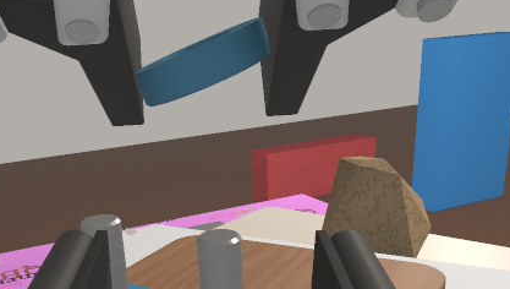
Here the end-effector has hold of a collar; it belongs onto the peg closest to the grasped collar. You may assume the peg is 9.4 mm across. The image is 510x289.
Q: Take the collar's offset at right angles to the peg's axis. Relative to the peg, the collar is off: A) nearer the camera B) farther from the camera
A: A

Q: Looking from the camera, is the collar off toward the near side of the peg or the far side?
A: Near side

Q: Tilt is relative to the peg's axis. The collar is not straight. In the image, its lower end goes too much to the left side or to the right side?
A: right
